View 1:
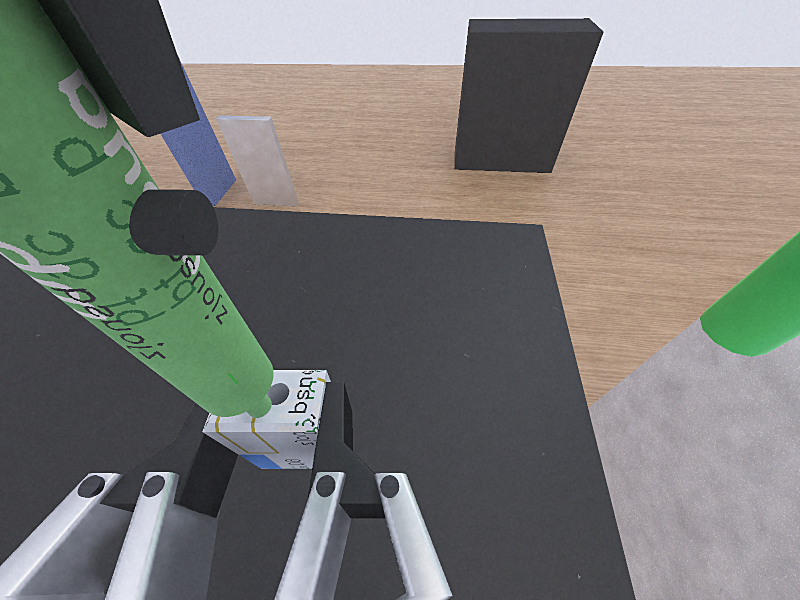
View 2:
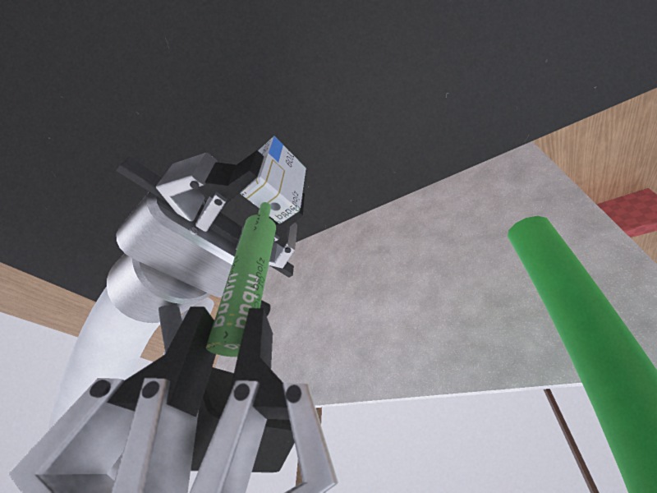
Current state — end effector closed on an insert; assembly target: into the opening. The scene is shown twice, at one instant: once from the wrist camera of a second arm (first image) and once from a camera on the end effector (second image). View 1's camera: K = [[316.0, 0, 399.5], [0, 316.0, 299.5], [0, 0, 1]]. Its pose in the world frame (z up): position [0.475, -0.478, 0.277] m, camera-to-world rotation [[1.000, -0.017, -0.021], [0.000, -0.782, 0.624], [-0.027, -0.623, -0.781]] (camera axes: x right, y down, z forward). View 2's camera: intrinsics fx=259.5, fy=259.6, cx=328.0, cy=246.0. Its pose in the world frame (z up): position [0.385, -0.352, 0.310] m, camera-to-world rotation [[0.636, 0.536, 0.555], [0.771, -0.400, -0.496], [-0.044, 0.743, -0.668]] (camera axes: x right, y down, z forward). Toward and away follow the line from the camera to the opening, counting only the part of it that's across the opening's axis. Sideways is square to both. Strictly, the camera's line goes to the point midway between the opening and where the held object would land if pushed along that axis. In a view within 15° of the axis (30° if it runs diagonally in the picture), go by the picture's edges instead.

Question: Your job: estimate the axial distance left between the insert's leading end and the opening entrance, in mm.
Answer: 0.2 mm

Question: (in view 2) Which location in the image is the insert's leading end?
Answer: (266, 206)

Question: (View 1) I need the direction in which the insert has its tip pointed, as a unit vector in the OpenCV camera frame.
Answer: [-0.01, 0.63, 0.78]

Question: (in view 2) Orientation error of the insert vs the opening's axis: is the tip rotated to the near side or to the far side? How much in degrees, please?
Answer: near side, 1°

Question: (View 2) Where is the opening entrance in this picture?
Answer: (275, 206)

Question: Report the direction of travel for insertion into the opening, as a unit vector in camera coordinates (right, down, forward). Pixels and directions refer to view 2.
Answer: [0.02, -0.75, 0.66]

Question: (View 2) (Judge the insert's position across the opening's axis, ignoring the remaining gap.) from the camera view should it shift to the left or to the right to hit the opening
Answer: to the right

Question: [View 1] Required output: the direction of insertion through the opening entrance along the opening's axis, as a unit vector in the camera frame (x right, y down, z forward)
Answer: [0.00, 0.63, 0.78]

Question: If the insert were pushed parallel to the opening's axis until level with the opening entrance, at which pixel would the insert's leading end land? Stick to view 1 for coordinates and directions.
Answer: (260, 407)

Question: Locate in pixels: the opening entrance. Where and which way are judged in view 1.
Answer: (277, 393)

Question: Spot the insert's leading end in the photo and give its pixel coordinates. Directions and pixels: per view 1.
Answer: (260, 406)

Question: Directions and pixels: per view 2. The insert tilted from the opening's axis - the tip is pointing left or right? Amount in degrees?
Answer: left, 1°

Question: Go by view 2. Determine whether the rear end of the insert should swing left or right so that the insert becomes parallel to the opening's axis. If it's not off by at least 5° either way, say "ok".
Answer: ok

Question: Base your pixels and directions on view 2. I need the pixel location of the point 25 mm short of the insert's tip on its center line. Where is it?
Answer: (257, 237)

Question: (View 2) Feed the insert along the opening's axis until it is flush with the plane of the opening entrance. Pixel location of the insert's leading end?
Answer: (266, 205)
